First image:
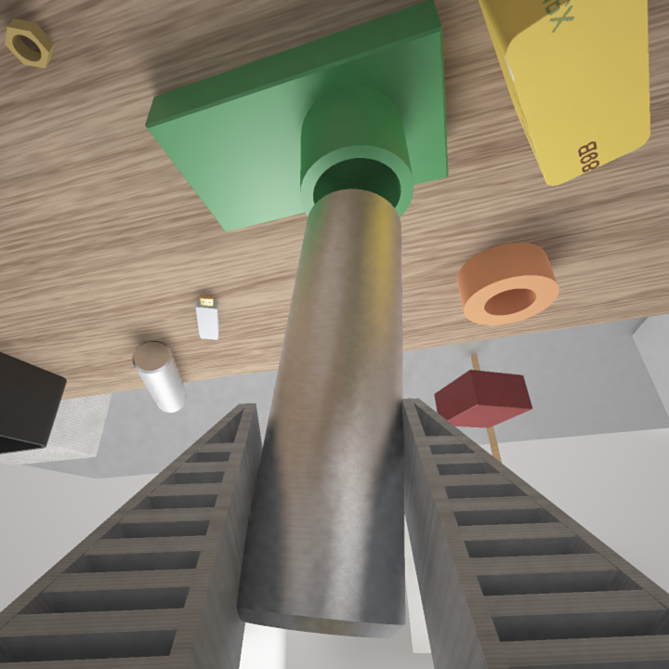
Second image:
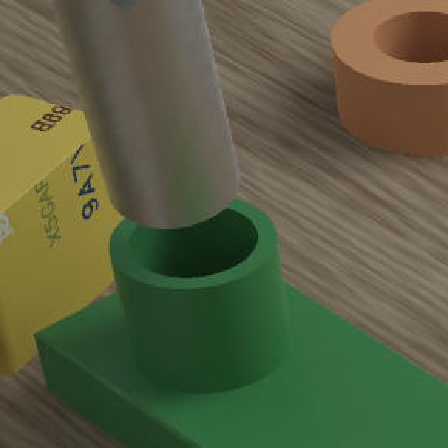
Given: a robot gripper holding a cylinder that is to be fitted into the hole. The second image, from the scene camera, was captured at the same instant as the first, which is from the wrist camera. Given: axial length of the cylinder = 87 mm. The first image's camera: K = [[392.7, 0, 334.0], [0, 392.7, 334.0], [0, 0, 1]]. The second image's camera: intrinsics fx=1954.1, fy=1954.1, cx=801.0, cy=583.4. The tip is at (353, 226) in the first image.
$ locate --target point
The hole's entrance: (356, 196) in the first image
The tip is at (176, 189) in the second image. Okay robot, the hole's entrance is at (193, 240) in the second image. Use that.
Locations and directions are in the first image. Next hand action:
Tilt the cylinder's rear end 6.4 degrees right and 6.2 degrees farther from the camera, pivoting on its tip. Shift the cylinder 2 mm right and 2 mm farther from the camera. Then slide it straight in.
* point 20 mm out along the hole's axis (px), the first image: (361, 249)
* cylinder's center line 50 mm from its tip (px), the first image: (338, 396)
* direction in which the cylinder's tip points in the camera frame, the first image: [0.09, -0.82, 0.56]
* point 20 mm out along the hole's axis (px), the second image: (178, 154)
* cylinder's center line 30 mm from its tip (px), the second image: (143, 66)
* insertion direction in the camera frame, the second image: [-0.07, 0.71, 0.70]
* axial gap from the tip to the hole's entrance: 14 mm
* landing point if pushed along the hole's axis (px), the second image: (186, 247)
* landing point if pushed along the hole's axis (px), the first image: (351, 190)
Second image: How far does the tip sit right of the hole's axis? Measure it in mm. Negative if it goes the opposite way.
-2
